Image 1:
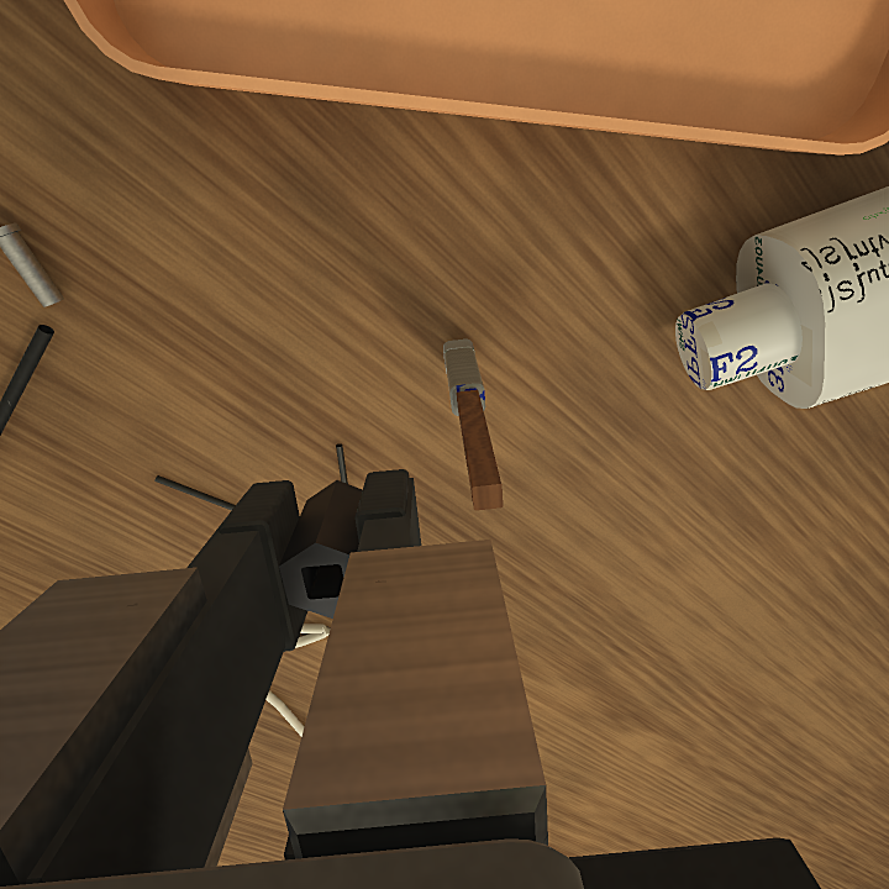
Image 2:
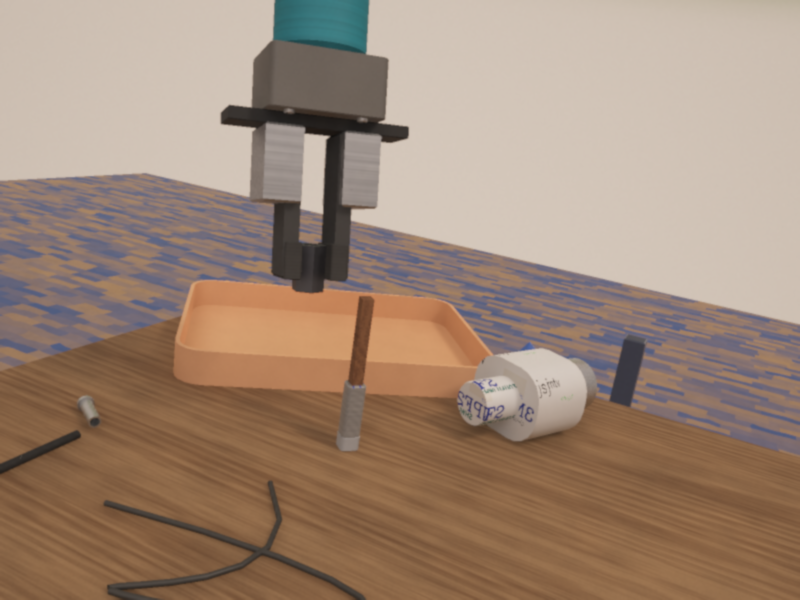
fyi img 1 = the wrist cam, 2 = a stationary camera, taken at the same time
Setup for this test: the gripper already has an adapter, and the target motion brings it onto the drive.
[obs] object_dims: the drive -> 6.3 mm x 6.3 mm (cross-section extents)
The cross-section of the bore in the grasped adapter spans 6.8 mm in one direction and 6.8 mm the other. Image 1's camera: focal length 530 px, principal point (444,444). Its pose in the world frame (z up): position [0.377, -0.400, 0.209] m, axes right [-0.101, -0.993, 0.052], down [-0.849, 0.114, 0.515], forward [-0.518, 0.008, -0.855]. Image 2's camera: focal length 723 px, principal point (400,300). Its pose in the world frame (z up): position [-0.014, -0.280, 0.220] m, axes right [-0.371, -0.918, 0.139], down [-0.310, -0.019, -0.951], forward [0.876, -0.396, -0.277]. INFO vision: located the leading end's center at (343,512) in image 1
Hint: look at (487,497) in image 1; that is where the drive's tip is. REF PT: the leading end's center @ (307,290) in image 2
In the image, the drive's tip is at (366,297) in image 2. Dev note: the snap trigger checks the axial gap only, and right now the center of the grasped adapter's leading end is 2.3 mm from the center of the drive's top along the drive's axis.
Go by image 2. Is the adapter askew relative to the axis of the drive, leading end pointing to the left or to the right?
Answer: Right
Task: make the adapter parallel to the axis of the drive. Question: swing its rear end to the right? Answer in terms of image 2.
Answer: Yes
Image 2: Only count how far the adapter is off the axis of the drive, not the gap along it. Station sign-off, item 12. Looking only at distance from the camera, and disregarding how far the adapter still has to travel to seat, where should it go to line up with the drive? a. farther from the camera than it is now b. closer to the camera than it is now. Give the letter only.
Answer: a
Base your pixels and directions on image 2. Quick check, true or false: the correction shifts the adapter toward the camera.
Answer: False
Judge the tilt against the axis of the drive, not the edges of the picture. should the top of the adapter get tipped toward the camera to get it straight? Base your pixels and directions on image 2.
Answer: yes
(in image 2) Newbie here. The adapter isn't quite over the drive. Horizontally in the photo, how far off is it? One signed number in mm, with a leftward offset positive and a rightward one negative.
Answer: +29.2 mm
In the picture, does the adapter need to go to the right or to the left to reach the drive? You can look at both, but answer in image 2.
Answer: It needs to go to the right.
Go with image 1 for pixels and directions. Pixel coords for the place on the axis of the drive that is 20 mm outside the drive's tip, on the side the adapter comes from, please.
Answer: (501,564)
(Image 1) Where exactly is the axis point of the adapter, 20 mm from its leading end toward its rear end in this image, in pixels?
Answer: (326,573)
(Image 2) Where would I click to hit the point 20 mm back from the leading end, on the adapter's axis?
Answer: (310,249)
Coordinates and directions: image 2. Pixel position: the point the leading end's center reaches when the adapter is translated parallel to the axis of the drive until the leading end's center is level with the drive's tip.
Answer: (307,295)
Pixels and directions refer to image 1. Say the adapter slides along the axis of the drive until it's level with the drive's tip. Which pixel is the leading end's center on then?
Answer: (344,506)
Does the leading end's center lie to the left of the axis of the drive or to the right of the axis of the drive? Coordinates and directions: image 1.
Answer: Left
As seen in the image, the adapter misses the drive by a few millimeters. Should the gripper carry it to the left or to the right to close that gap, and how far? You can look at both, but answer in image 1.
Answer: To the right, 30.2 mm
